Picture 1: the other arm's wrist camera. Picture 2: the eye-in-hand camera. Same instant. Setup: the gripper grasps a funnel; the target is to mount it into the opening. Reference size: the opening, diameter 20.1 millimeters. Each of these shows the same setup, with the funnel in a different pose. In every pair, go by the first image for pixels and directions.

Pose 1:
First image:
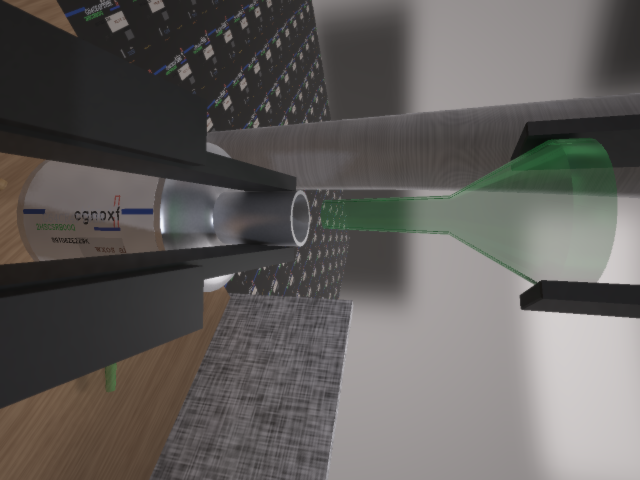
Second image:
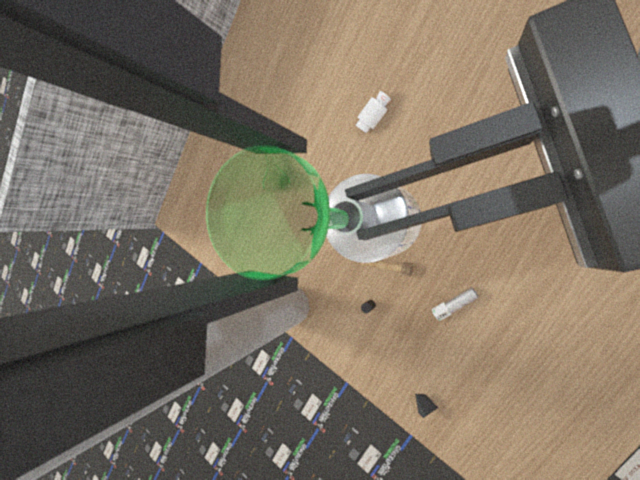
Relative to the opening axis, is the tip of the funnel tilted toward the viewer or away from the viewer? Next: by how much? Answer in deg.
0.1° away
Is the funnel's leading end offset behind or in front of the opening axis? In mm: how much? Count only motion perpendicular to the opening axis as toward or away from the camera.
0.5 mm behind
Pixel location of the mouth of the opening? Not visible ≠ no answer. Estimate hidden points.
(301, 218)
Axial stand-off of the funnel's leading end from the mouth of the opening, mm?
10.0 mm

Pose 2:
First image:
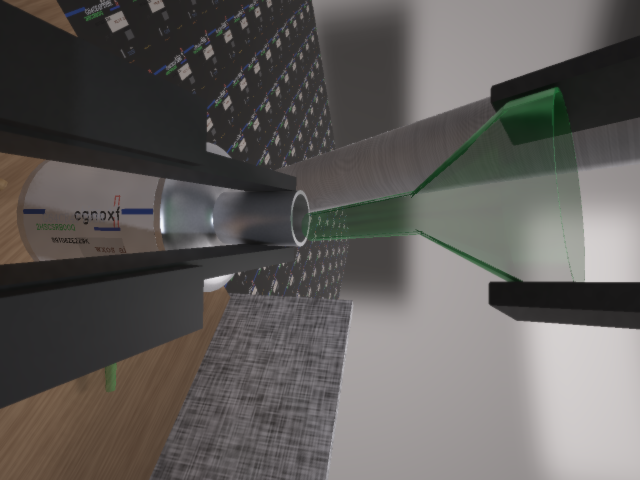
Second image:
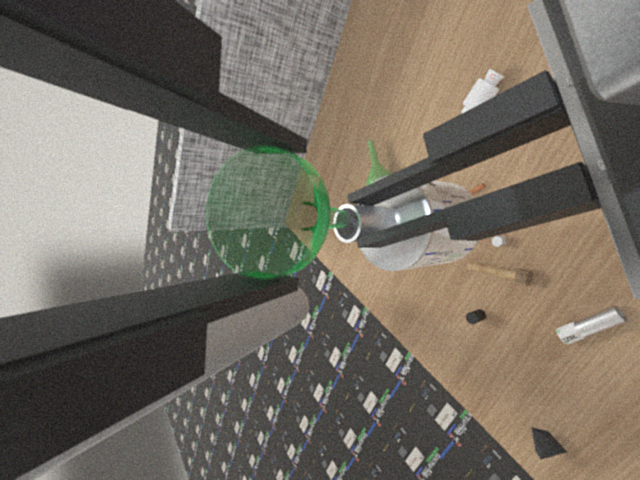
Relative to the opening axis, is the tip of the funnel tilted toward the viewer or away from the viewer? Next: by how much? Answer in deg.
24.5° away
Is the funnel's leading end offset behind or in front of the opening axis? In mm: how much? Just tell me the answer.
0.8 mm behind
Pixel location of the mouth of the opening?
(301, 218)
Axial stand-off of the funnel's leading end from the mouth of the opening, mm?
4.2 mm
